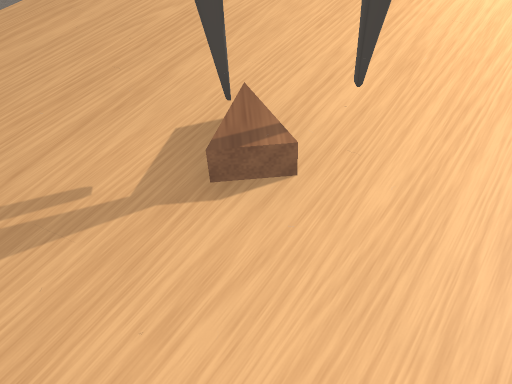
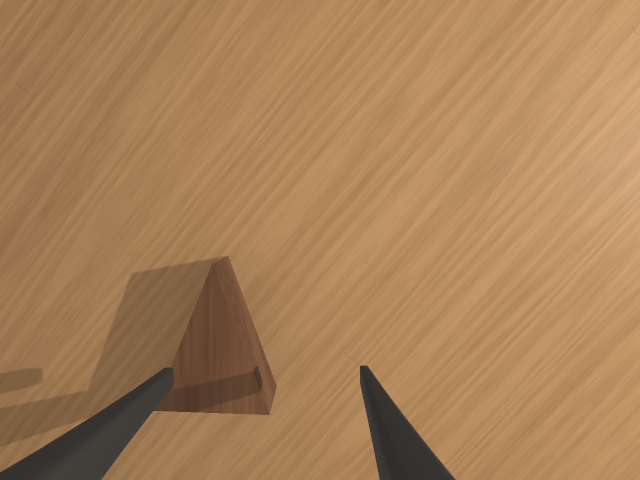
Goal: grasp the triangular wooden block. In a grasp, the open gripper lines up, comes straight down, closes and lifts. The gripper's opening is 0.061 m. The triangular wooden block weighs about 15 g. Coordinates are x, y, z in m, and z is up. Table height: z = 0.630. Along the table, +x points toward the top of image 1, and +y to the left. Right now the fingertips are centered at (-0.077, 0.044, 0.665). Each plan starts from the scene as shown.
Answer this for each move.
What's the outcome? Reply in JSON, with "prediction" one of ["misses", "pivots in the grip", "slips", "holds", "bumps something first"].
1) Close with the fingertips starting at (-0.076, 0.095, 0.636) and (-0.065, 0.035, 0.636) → {"prediction": "holds"}
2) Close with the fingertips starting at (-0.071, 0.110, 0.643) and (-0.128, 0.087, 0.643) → {"prediction": "misses"}
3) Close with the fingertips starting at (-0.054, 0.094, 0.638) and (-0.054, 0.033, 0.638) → {"prediction": "holds"}
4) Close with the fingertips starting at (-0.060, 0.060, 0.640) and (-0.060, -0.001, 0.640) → {"prediction": "bumps something first"}
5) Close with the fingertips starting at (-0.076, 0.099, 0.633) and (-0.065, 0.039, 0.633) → {"prediction": "holds"}
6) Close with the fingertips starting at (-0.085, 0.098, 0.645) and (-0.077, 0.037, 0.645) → {"prediction": "holds"}
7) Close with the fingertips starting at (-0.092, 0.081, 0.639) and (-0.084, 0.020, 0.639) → {"prediction": "bumps something first"}
